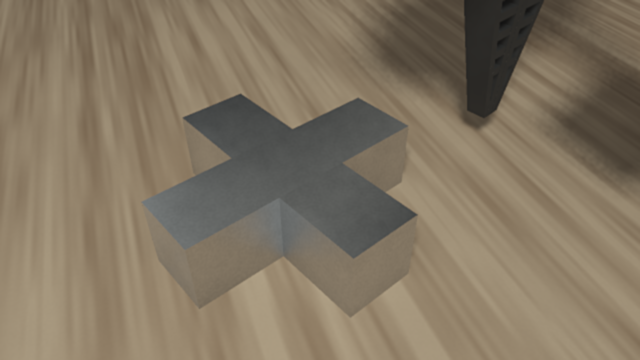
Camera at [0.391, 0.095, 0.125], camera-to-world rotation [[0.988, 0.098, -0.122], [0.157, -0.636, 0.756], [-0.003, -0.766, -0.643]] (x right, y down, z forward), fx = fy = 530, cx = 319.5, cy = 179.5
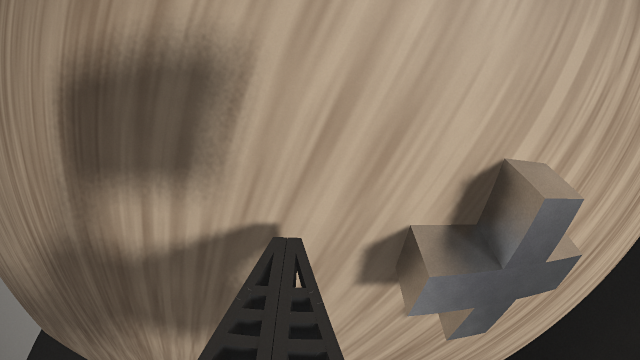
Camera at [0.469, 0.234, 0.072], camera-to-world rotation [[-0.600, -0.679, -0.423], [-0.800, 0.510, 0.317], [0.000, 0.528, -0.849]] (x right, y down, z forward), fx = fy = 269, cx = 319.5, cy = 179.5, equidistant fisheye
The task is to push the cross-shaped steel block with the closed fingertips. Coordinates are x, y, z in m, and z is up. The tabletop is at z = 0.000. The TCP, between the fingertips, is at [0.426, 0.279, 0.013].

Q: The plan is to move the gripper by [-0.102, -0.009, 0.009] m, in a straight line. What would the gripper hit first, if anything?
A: Nothing
